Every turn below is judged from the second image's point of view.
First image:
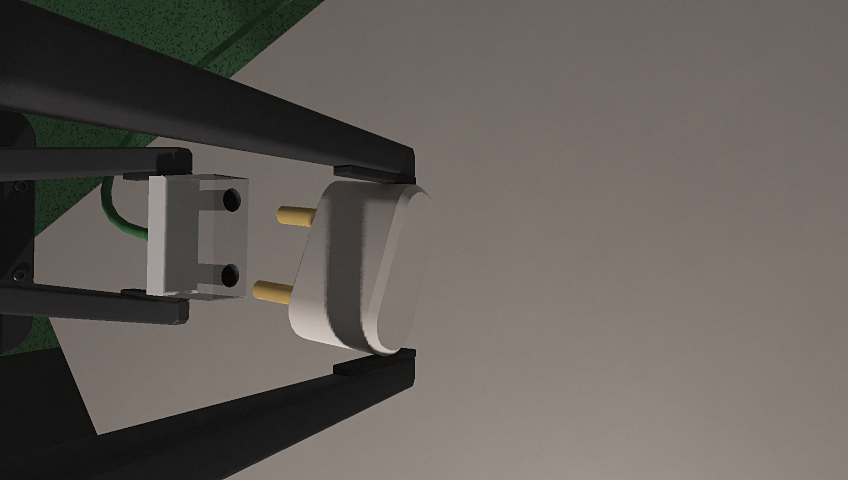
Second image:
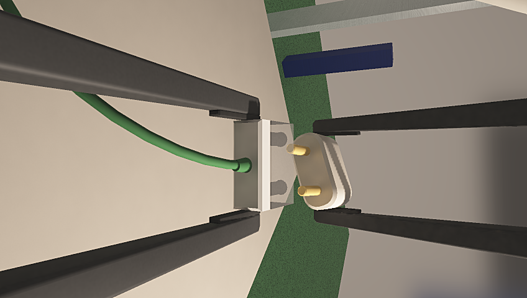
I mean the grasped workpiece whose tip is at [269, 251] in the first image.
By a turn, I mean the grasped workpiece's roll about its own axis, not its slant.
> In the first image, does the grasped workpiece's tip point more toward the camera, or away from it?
Away

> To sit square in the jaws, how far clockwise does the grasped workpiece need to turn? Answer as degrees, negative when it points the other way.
19
